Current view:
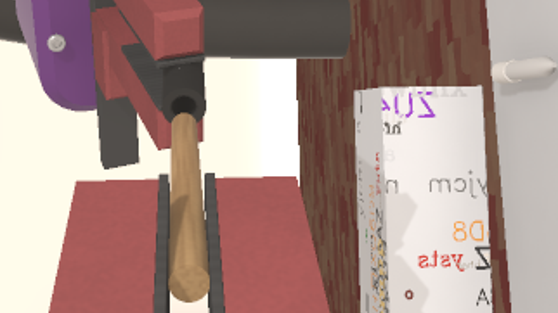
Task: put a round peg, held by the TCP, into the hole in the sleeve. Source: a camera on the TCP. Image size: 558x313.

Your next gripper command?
Tilt the round peg's tail end 13° away from the camera, pivoting on its leading end. Shift the round peg 3 mm away from the camera. Then guide it straight in.
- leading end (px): [184, 125]
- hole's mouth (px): [184, 107]
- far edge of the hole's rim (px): [184, 118]
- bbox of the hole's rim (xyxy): [171, 97, 196, 118]
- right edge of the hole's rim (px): [196, 107]
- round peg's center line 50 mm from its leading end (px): [188, 259]
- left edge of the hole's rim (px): [171, 108]
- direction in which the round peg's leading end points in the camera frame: [-0.05, -0.21, 0.98]
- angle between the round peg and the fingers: 13°
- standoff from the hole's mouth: 11 mm
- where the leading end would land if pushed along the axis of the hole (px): [183, 95]
